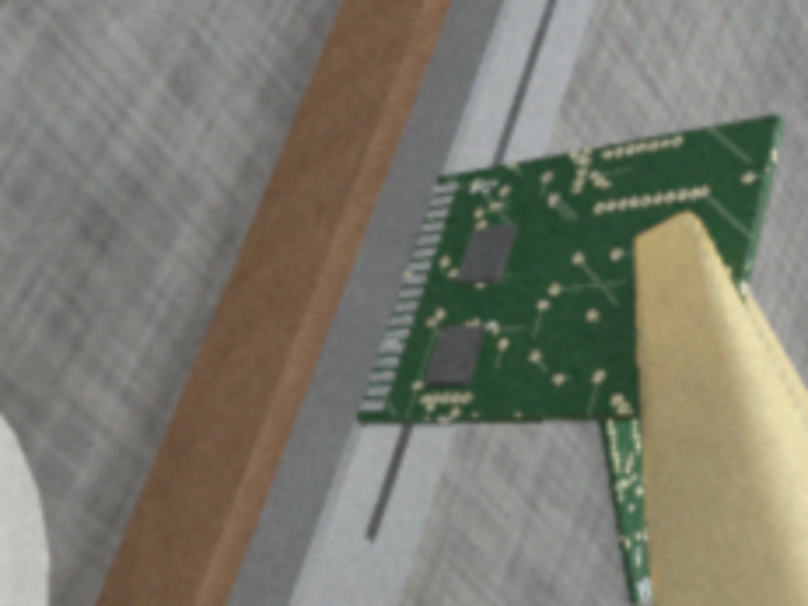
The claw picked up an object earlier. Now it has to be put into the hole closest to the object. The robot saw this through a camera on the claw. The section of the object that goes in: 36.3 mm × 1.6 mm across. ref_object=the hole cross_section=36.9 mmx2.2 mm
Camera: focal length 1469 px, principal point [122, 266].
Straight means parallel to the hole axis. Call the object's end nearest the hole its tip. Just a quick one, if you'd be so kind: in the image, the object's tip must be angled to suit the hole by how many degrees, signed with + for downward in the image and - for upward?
-2°
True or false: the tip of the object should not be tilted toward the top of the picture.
False
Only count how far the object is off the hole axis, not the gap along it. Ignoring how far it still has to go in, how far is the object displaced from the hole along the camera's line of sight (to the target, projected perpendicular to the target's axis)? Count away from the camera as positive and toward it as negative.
-6.7 mm
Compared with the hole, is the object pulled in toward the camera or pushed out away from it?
Pulled in
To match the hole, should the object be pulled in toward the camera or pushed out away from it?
Pushed out
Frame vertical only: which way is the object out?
Toward the top
